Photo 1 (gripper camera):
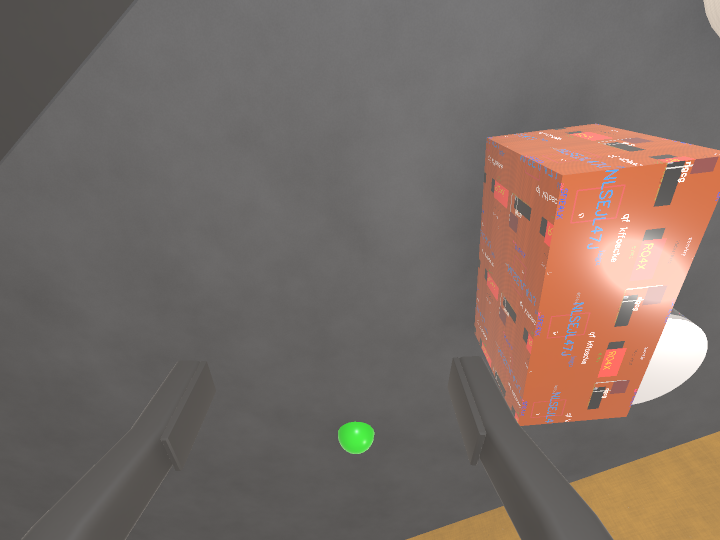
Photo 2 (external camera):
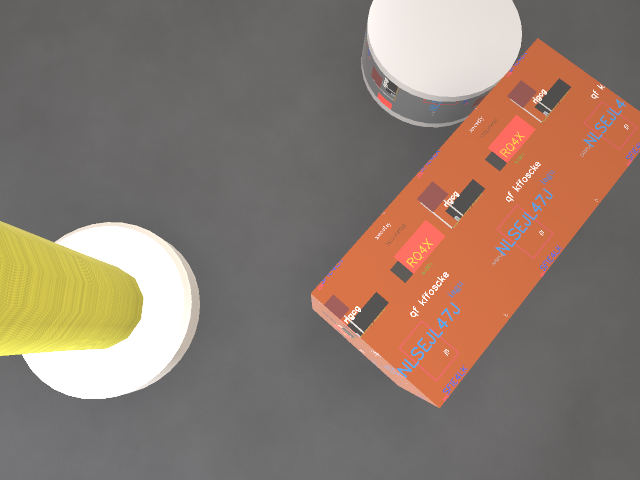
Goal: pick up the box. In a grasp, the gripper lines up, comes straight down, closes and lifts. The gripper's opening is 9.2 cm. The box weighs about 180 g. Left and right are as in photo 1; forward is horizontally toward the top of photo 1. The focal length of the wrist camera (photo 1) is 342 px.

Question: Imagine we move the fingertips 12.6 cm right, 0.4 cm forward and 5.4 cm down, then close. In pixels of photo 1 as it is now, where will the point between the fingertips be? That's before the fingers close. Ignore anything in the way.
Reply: (577, 285)

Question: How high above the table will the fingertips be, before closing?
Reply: 5.8 cm

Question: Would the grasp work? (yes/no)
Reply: yes
